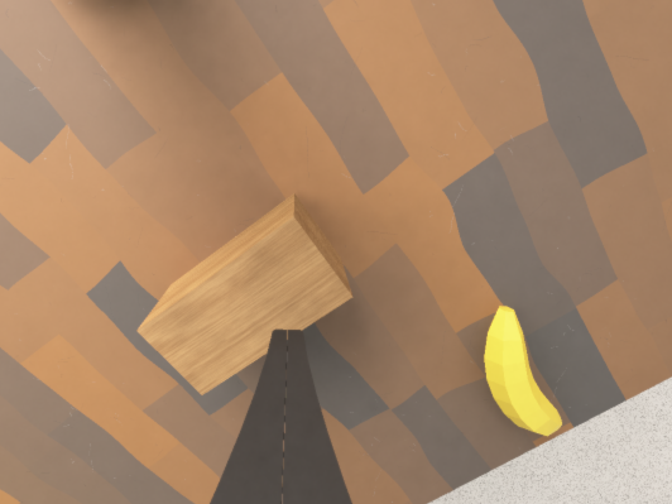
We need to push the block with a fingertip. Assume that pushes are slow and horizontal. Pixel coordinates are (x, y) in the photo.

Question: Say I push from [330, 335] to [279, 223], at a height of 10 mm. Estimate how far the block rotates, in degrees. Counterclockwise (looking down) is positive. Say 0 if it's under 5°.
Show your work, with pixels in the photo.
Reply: In the photo, it goes mostly up.
The center of mass is at [250, 289]. Projected to the push's height, it's at [254, 275].
The push's line passes right of the center of mass.
Pushing up, right of the center of mass, turns it counterclockwise.
Answer: 42
